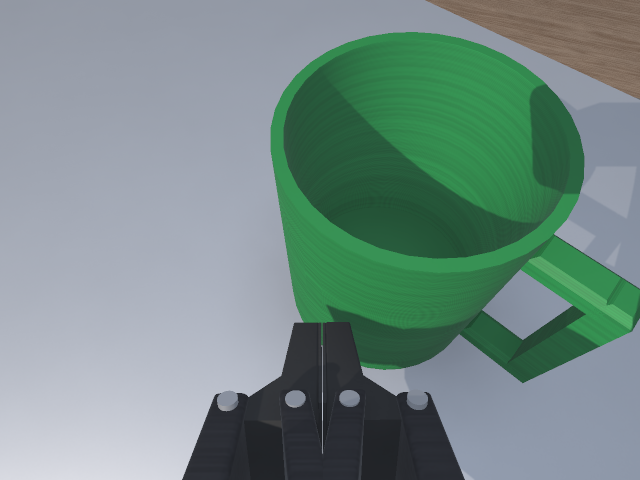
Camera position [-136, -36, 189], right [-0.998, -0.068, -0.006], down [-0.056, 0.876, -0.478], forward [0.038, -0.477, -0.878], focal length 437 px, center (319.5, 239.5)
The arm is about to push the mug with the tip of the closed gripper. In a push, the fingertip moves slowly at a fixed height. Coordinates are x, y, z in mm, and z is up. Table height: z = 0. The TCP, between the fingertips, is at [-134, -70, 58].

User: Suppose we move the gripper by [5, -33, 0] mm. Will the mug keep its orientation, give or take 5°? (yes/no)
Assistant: no

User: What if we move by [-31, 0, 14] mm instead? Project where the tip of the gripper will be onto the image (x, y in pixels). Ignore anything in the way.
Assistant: [437, 343]

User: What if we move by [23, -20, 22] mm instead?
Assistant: [244, 254]

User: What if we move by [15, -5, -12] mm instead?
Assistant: [279, 340]

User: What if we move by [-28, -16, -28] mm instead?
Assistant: [400, 331]

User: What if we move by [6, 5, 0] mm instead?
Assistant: [300, 364]

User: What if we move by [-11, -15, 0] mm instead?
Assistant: [360, 305]
